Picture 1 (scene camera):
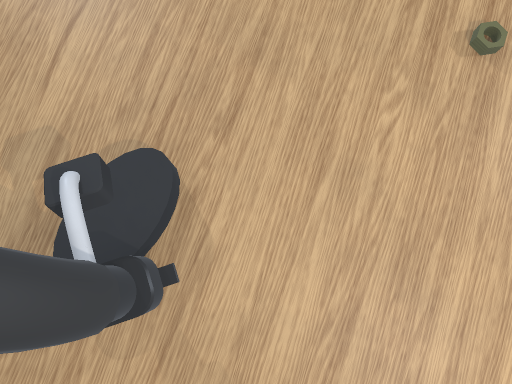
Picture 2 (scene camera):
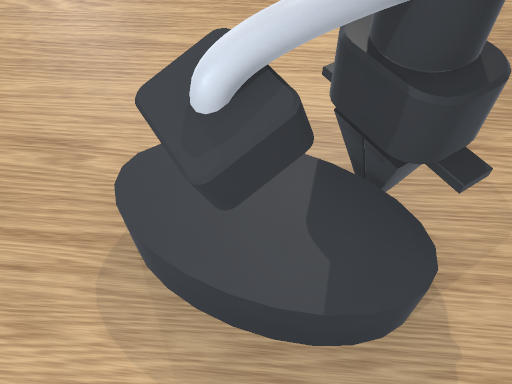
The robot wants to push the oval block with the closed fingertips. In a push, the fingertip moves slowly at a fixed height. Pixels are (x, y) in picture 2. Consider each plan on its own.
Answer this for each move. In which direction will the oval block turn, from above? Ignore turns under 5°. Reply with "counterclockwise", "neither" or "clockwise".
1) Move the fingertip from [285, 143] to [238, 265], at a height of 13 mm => counterclockwise
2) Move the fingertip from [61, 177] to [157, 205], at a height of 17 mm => neither
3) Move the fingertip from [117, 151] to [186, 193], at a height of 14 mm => neither
